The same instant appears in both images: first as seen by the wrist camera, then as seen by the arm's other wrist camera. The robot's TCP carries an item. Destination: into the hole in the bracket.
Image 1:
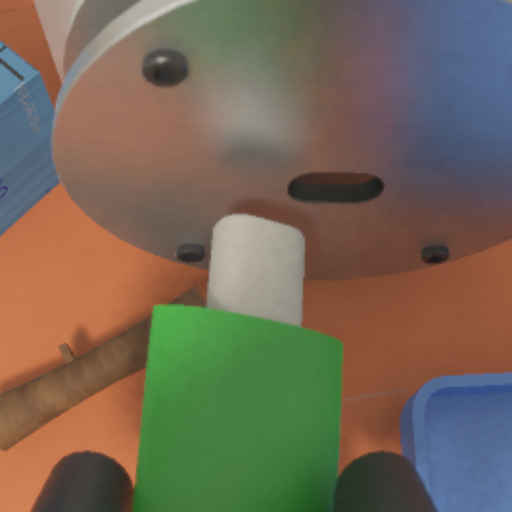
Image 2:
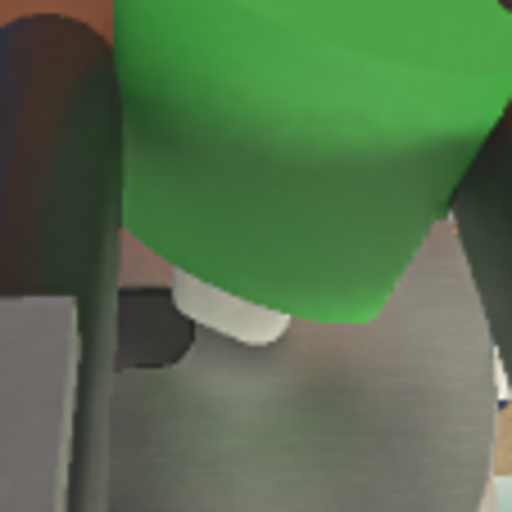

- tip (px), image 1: (259, 231)
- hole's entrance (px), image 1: (335, 188)
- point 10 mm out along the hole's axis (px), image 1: (339, 242)
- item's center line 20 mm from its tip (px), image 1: (252, 348)
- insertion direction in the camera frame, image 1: [0.00, -0.95, 0.32]
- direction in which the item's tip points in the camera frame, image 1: [0.08, -0.95, 0.29]
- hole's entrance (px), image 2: (131, 326)
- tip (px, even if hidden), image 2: (231, 296)
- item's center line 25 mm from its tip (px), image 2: (251, 225)
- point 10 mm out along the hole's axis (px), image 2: (127, 305)
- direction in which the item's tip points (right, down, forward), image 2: [-0.06, 0.53, 0.85]
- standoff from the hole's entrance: 7.5 mm
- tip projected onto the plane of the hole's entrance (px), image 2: (231, 313)
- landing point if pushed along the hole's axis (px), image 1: (258, 191)
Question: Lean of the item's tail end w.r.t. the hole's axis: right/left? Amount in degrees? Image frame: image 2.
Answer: 4° right
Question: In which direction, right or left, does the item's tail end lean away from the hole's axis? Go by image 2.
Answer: right
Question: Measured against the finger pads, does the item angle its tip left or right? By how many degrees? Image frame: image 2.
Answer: 4° left
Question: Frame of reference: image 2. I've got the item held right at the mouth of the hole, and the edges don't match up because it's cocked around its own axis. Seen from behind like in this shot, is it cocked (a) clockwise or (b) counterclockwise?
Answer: a
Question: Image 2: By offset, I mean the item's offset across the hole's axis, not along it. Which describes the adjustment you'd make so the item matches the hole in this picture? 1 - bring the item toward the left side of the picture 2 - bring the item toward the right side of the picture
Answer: 1
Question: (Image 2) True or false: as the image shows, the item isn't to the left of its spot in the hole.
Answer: True
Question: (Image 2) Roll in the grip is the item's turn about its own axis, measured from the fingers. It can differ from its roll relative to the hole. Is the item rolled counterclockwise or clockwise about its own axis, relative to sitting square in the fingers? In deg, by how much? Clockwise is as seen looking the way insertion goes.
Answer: 25° clockwise
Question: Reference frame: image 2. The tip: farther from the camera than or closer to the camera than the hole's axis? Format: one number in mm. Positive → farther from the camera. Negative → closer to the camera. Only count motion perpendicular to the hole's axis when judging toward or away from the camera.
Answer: 0.7
